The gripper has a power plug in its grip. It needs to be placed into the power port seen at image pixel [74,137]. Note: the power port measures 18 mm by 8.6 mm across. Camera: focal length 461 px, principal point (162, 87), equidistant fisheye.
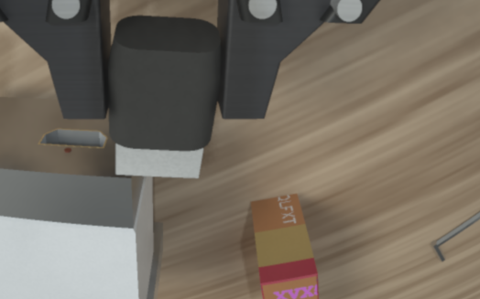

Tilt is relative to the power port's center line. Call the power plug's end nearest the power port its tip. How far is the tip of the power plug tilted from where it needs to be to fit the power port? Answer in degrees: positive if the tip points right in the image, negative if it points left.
-2°
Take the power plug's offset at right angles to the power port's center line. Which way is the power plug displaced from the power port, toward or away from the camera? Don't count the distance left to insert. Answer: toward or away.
toward
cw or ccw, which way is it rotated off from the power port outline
ccw
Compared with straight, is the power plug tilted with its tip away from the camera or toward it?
It's tilted with its tip away from the camera.
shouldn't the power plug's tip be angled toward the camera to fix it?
yes
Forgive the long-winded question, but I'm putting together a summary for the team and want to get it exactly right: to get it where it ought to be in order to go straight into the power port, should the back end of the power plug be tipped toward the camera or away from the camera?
Away
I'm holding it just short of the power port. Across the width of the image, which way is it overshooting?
To the right.
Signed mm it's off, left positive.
-20 mm
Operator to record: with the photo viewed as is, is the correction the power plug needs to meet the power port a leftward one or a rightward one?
Leftward
